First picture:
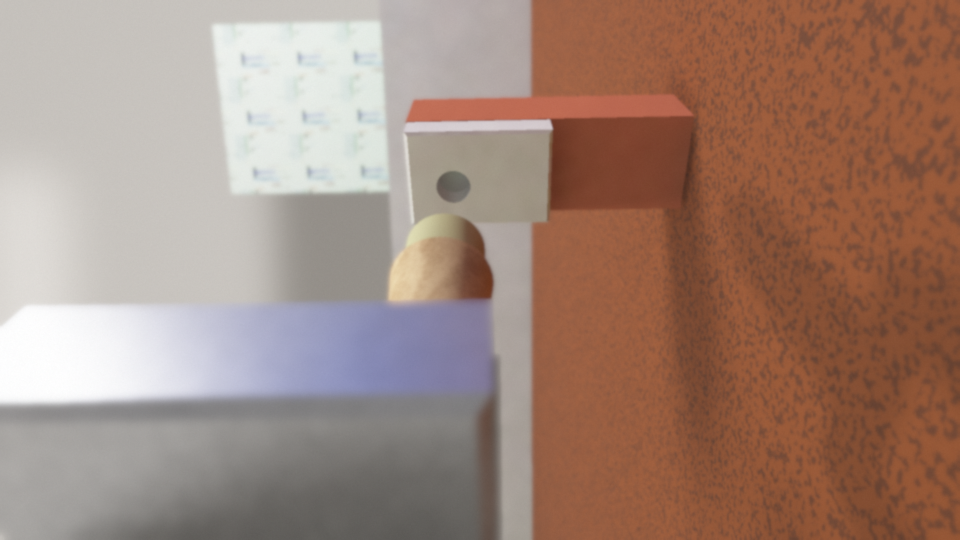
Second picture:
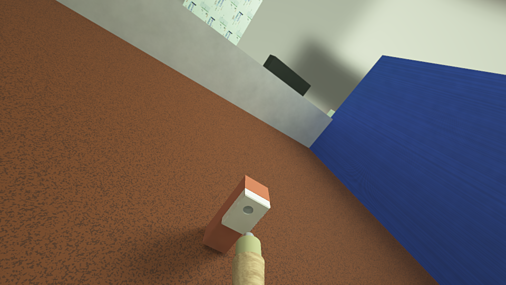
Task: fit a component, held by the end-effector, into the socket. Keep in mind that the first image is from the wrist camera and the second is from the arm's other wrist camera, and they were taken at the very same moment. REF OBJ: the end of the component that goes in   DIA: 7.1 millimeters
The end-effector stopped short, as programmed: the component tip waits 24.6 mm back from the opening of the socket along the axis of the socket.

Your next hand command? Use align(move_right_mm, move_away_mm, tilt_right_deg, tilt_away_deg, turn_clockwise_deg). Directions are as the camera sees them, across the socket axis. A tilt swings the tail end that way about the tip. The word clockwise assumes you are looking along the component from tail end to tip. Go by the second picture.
align(-0.2, -0.1, 0, 0, 0)
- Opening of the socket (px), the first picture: (453, 187)
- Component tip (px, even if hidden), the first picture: (447, 233)
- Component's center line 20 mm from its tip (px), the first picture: (441, 285)
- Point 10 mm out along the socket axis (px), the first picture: (451, 204)
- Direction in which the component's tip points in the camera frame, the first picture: [0.00, -0.51, 0.86]
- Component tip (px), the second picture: (248, 236)
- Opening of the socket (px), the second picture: (248, 210)
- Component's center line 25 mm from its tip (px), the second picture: (248, 274)
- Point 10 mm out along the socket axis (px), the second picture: (248, 219)
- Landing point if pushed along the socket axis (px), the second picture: (248, 210)
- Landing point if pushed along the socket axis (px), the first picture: (453, 186)
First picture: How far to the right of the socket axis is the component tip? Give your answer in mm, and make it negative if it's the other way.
0
